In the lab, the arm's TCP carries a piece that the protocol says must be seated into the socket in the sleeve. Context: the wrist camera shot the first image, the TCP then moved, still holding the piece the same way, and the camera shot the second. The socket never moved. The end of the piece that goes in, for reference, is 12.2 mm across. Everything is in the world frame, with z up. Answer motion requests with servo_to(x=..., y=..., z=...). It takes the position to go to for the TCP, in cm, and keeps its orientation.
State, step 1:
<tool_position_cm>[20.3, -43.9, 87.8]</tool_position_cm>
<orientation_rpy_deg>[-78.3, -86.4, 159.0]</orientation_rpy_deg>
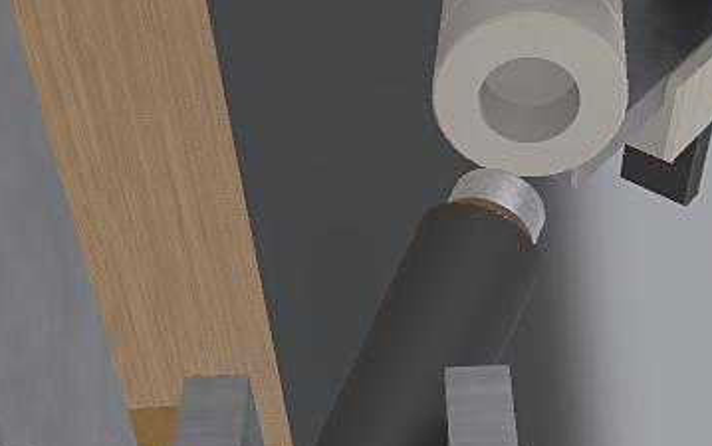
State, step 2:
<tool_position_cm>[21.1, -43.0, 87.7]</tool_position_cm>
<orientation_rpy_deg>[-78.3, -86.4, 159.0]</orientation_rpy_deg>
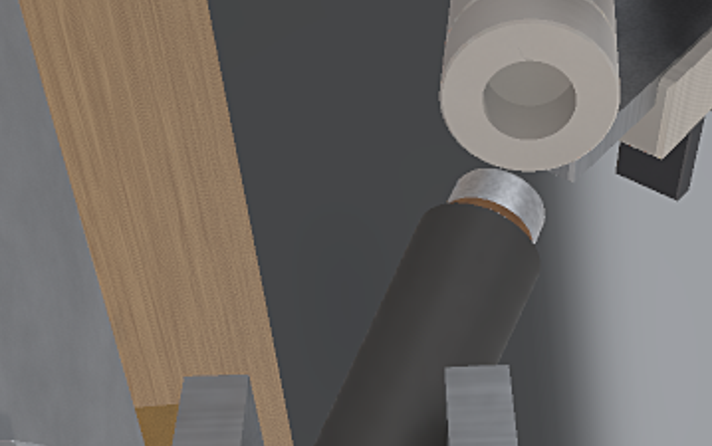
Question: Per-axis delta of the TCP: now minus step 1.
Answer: [0.8, 0.9, -0.1]

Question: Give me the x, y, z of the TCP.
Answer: [21.1, -43.0, 87.7]
